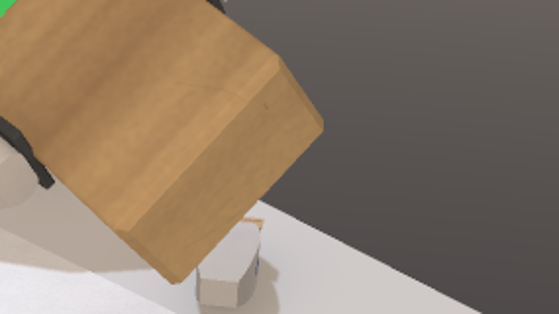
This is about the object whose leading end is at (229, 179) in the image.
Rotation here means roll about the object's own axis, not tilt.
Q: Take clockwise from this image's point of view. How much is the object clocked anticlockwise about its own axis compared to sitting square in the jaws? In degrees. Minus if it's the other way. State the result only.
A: 9
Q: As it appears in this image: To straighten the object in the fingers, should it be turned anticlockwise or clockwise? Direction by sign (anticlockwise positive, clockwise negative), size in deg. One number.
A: -9
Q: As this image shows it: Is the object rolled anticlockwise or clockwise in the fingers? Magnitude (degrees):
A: anticlockwise, 9°
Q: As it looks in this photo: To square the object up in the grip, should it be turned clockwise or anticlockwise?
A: clockwise
